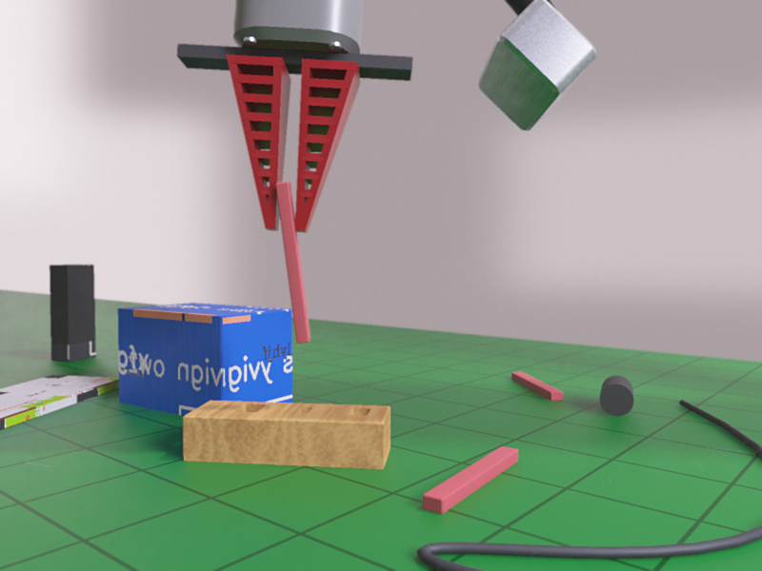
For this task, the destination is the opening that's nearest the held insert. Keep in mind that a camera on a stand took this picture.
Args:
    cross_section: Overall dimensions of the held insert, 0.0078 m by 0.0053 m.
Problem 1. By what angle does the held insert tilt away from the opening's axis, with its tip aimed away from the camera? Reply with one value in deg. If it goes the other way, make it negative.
+8

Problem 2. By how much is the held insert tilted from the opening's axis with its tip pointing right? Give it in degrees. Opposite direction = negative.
+7

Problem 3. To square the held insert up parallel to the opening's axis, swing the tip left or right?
left

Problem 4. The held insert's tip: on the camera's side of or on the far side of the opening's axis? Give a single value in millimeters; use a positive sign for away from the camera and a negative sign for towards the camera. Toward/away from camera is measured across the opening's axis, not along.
+2

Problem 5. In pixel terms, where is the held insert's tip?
(303, 340)

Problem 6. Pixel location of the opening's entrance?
(304, 409)

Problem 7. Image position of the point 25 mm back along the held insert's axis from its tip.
(296, 284)

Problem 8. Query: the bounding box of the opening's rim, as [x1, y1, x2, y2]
[294, 407, 313, 412]

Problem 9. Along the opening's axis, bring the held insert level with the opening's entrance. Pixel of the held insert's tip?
(303, 408)

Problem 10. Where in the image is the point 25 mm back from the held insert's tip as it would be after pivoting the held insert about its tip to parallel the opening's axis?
(303, 283)

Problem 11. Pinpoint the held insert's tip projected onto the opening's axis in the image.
(303, 341)
